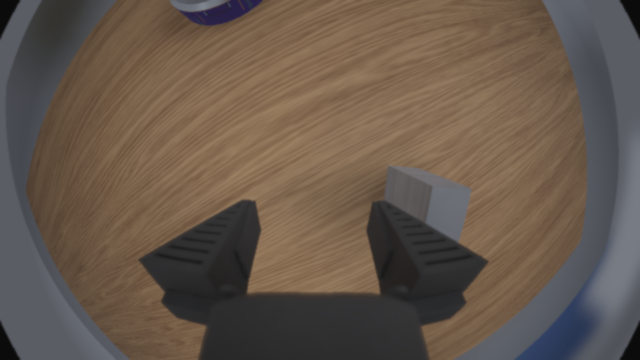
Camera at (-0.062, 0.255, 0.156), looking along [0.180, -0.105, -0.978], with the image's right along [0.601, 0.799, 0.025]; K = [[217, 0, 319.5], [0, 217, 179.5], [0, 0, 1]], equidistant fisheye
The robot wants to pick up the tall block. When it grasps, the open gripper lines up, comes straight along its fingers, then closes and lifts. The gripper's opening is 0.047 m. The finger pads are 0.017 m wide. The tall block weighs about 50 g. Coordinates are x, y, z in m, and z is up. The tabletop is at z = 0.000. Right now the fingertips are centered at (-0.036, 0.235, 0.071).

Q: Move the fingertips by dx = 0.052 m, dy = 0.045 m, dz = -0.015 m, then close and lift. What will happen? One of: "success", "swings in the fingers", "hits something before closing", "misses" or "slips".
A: success
